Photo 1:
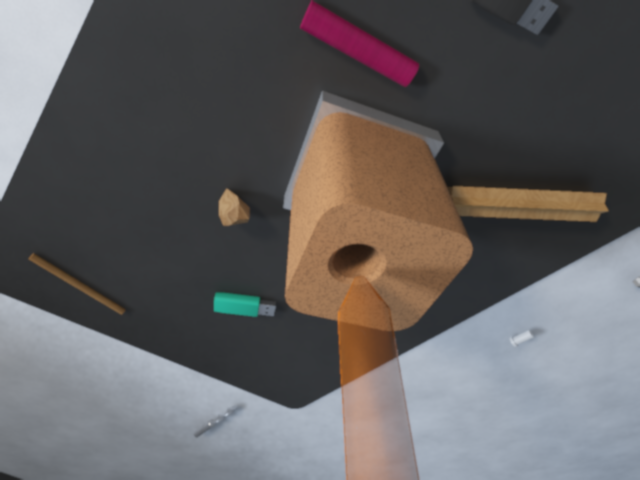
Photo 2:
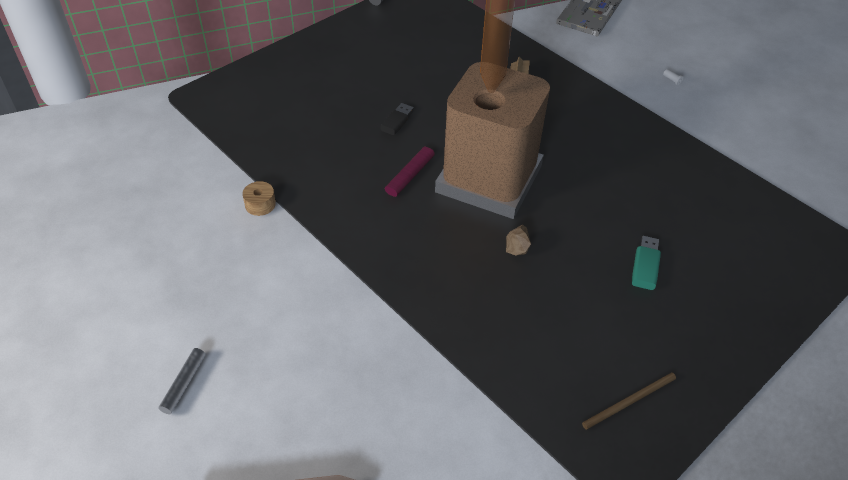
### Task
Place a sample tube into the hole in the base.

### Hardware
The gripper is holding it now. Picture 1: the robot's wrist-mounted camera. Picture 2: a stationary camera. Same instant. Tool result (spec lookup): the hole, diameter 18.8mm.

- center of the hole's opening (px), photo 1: [356, 265]
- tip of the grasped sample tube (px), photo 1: [360, 279]
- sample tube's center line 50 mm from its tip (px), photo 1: [374, 412]
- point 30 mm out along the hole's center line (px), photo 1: [364, 330]
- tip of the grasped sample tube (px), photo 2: [491, 90]
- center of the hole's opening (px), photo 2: [489, 99]
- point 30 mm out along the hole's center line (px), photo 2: [493, 64]
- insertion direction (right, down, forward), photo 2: [-0.02, 0.65, 0.76]
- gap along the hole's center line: 7 mm
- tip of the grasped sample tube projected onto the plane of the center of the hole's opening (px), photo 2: [490, 98]
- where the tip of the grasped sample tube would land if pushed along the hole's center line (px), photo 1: [358, 266]
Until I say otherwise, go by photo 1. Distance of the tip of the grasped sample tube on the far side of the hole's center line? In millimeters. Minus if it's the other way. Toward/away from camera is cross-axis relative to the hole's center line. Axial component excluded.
1
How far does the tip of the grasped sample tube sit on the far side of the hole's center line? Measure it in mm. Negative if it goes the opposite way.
1
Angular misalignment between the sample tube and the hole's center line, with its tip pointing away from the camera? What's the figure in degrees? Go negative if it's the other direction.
0
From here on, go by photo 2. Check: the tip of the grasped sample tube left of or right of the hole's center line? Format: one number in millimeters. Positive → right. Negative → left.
1
